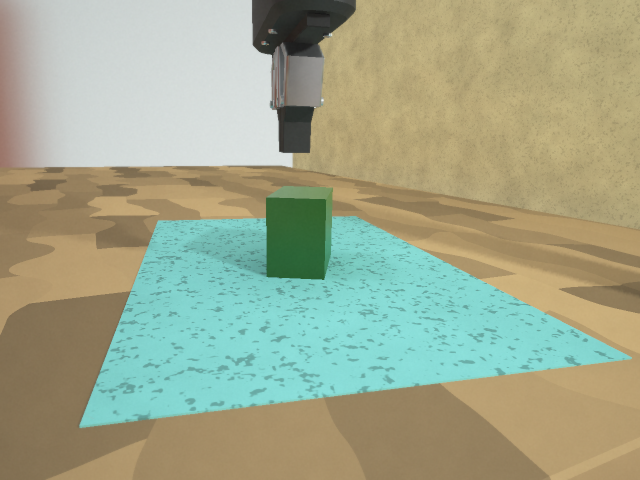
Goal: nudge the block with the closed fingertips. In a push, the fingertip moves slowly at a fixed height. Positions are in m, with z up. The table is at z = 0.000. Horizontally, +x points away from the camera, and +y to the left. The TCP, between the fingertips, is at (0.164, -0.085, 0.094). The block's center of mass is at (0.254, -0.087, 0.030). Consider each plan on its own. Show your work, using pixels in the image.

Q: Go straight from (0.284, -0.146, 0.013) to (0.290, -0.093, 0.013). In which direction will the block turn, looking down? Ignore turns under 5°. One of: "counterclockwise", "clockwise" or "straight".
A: Center of mass: (302, 228)
Path: (370, 242) to (310, 239)
Looking along the push, its line passes 0.036 m right of the center of mass.
Pushing on the right turns it counterclockwise.
Answer: counterclockwise

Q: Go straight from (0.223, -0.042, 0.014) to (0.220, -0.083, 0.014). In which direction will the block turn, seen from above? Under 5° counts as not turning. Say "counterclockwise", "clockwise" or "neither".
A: Center of mass: (302, 228)
Path: (241, 255) to (294, 257)
Looking along the push, its line passes 0.035 m right of the center of mass.
Pushing on the right turns it counterclockwise.
Answer: counterclockwise

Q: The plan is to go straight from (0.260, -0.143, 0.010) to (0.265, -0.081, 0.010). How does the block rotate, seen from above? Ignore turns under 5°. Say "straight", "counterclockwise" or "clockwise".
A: Center of mass: (302, 228)
Path: (368, 252) to (295, 249)
Looking along the push, its line passes 0.011 m right of the center of mass.
Pushing on the right turns it counterclockwise.
Answer: counterclockwise
